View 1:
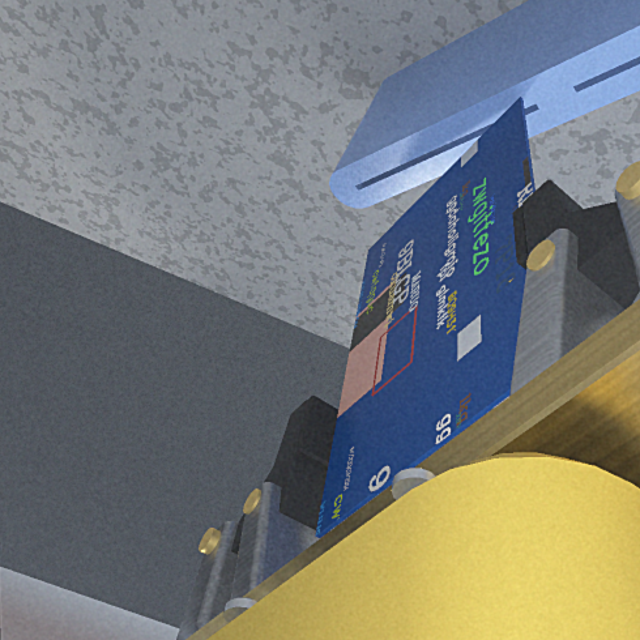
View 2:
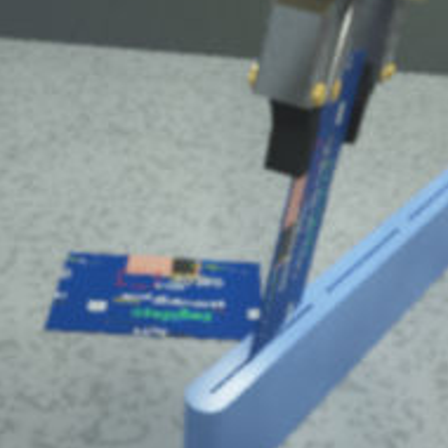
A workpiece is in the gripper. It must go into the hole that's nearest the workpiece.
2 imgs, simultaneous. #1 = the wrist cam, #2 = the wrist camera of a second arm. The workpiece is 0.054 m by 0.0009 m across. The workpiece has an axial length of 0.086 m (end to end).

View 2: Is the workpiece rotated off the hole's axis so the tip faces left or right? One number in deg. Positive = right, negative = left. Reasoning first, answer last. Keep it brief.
Tip at (276, 330)
50 mm back along its center line: (315, 175)
If it were straight, that would be at (293, 187)
The difference has a component of 21.4 px right
At about 3.56 px/mm, that's 21.4 / 3.56 = 6.0 mm
Its rear end leans asin(6.0 / 50) = 7° that way, so its tip points left
Final answer: -7
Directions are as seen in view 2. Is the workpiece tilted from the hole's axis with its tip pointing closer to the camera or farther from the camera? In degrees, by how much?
Closer, 14°
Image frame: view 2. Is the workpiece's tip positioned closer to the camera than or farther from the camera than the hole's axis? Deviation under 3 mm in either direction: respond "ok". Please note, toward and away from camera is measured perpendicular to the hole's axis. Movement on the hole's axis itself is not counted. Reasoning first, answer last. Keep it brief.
View 2: tip at (276, 330), hole at (265, 345)
View 1: tip at (440, 179), hole at (439, 150)
Let g be the gap along the axis, d the offset away from view 2's camera, and s the offset to the right in view 2
s ≈ 2.8 mm
In view 2 it looks 4.7 mm out along the axis: 0.77 g + 0.64 d = 4.7
In view 1 it looks 6.0 mm out along the axis: 0.62 g - 0.78 d + 0.08 s = 6.0
Solving: g = 7.4 mm, d = -1.5 mm
Final answer: ok
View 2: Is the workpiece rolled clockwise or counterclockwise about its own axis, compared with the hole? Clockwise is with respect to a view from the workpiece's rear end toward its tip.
Counterclockwise
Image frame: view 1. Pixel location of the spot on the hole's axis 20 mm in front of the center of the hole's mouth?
(417, 203)
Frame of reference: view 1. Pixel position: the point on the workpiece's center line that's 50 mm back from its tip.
(432, 309)
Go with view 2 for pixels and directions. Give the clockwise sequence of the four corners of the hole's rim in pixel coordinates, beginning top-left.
(210, 390), (308, 304), (312, 306), (214, 392)
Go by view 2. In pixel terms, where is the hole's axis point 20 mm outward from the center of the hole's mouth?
(271, 293)
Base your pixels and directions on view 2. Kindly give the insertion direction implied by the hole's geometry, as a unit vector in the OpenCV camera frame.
[-0.08, 0.87, 0.49]
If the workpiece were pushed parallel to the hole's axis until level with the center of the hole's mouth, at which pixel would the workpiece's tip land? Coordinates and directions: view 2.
(274, 349)
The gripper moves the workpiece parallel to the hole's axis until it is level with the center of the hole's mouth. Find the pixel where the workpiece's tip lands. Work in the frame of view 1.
(447, 160)
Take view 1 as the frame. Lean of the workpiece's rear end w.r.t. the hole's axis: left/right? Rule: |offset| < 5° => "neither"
Right
